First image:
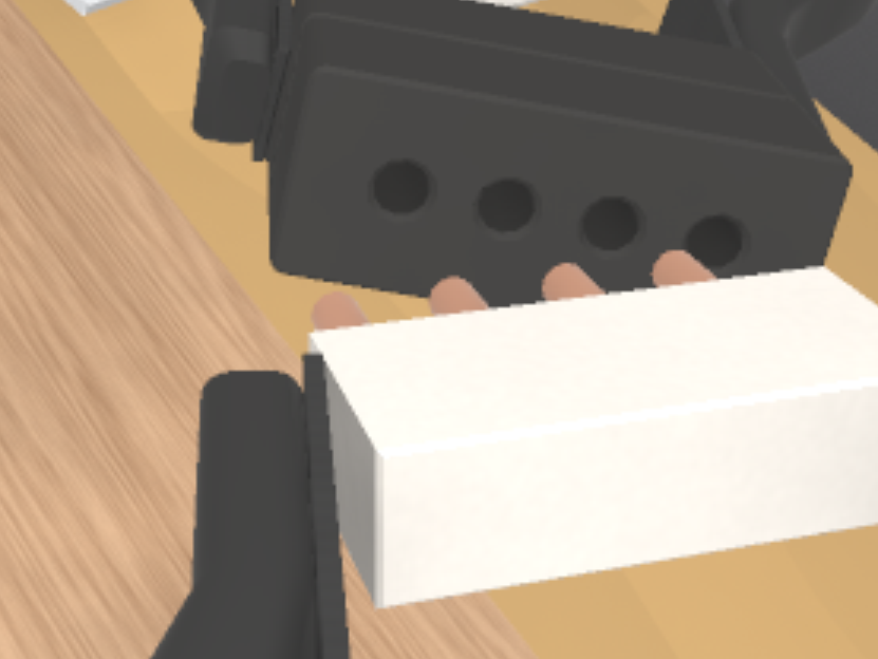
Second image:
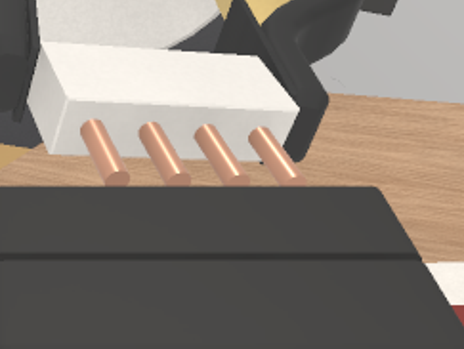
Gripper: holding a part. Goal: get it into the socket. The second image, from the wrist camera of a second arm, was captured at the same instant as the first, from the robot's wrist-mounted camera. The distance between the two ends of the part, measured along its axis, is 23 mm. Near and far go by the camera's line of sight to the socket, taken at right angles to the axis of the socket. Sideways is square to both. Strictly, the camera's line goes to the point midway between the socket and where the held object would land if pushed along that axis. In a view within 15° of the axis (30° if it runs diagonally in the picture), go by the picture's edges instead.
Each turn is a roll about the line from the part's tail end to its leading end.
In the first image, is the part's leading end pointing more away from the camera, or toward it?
away
